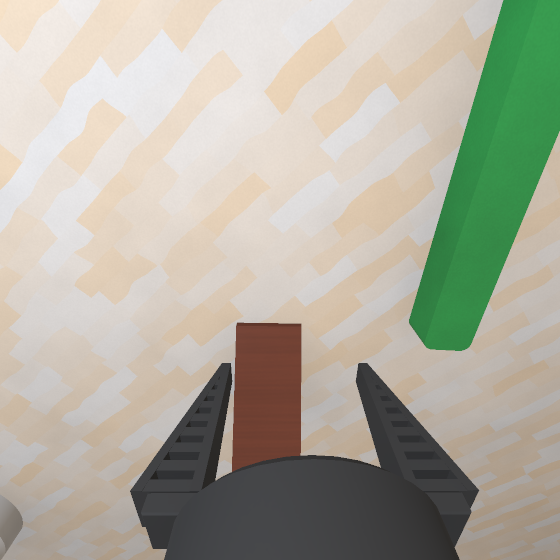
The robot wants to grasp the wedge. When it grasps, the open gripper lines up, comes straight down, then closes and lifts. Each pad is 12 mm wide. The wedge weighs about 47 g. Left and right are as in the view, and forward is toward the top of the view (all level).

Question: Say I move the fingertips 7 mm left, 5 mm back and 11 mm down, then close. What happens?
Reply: It's held firmly, and lifts cleanly.
